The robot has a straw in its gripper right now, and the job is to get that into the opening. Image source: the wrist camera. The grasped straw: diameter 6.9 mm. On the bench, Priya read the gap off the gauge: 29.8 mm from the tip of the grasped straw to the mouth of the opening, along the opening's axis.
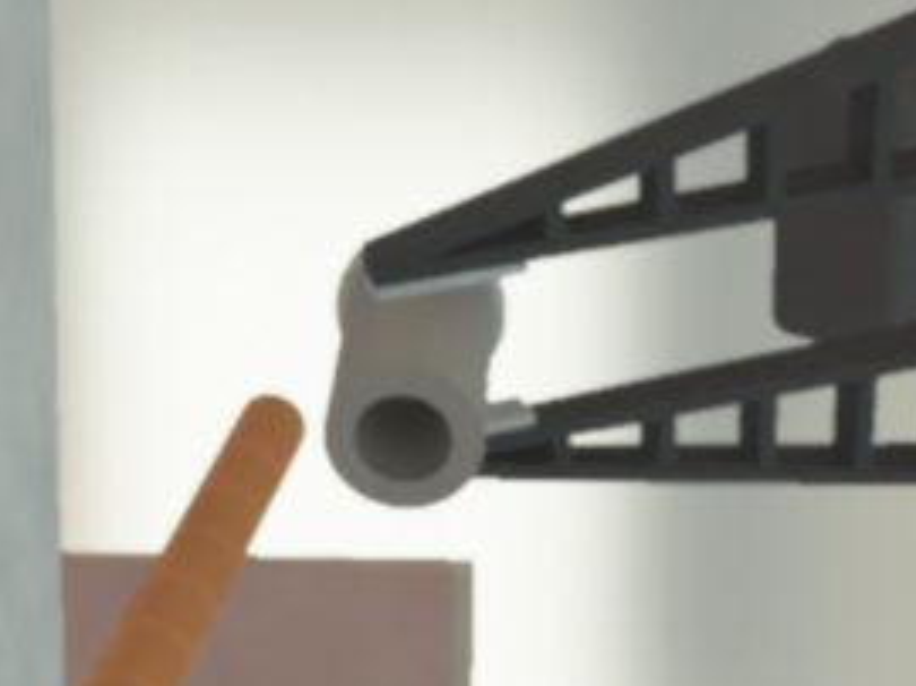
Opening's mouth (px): (403, 439)
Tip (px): (273, 424)
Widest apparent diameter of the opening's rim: 100 px
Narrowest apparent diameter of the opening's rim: 87 px
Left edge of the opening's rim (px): (354, 429)
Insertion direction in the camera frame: [0.00, -0.64, 0.77]
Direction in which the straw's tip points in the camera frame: [0.12, -0.59, 0.80]
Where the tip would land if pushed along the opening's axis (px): (304, 289)
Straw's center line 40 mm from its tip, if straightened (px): (220, 655)
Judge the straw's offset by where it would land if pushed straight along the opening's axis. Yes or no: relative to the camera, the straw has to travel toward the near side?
No
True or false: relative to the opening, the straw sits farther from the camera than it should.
False
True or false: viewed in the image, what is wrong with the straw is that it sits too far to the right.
False
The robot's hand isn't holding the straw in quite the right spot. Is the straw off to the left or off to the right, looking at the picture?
It's off to the left.
